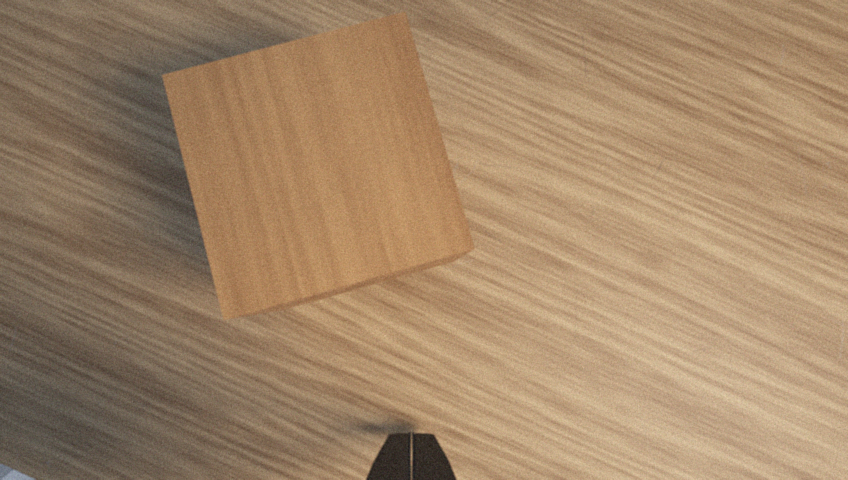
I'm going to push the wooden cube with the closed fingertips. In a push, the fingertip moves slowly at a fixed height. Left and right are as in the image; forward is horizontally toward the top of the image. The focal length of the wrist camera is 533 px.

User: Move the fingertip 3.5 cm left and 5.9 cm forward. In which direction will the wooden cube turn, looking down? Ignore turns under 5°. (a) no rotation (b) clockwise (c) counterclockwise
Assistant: b

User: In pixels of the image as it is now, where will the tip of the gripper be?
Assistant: (296, 242)

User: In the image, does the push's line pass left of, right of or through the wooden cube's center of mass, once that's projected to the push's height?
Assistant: Left of it

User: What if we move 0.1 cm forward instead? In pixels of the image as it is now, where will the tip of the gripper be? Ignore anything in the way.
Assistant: (411, 434)
